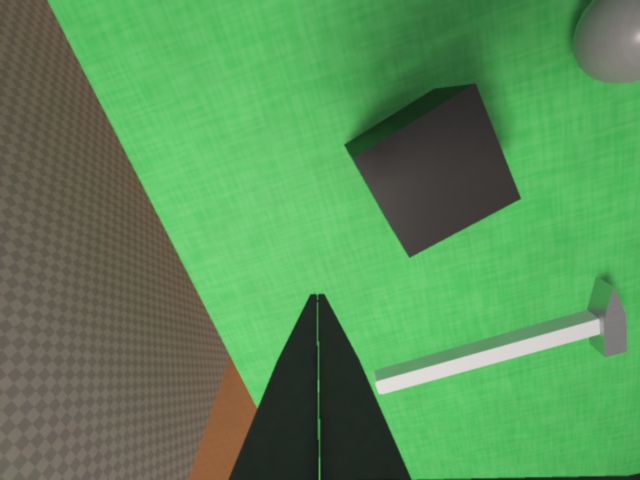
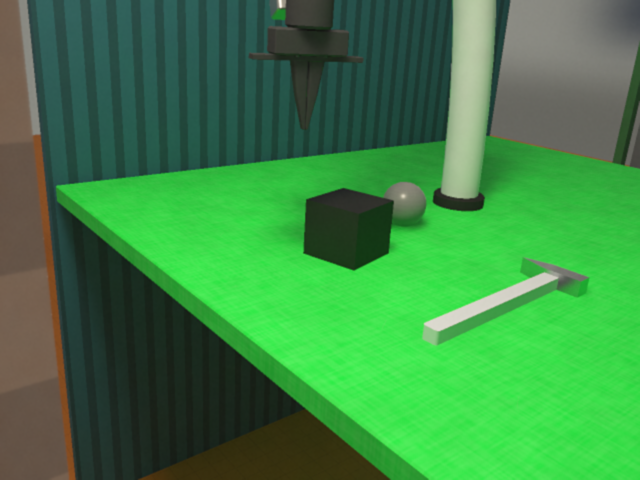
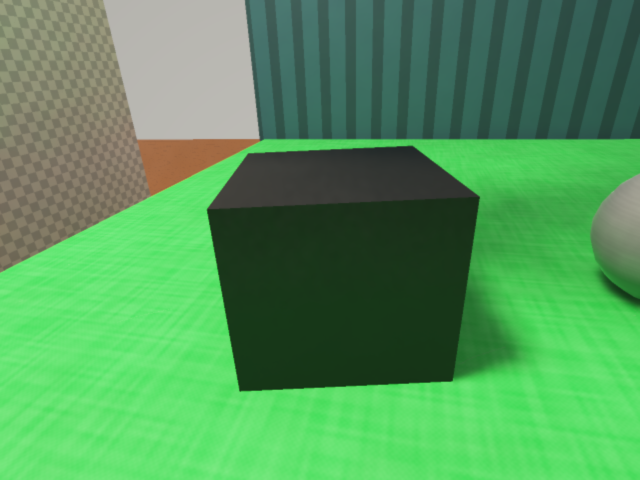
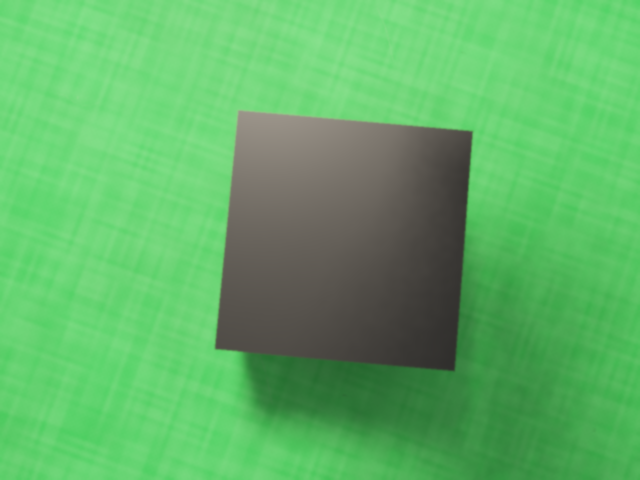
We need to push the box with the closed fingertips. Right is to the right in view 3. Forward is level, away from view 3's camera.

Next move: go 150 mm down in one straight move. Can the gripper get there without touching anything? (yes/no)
yes
